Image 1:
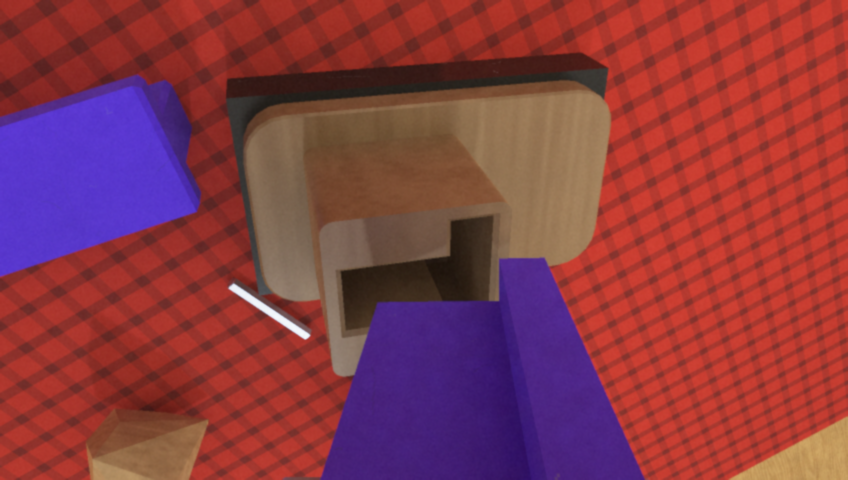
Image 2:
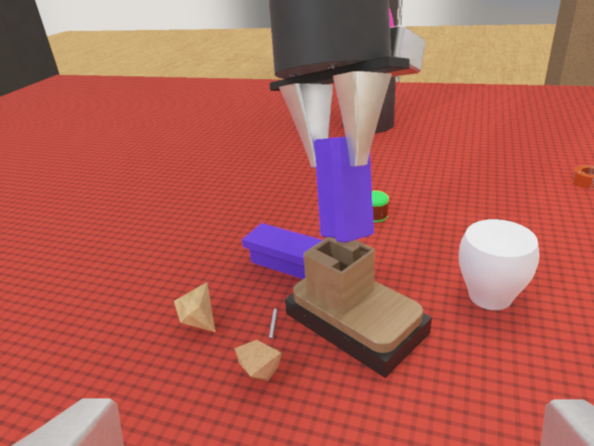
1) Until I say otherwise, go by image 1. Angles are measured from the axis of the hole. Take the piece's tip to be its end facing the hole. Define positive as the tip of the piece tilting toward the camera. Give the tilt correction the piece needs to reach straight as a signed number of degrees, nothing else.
20
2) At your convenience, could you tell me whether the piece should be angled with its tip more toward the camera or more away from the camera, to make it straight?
Toward
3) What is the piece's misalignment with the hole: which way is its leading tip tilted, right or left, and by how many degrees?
Right, 10 degrees
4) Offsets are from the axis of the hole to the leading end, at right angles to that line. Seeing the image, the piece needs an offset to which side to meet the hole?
The left
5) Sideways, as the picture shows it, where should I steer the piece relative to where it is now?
Further left
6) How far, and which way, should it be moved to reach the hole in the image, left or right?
4.1 mm left
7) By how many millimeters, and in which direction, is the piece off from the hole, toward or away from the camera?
1.5 mm away from the camera
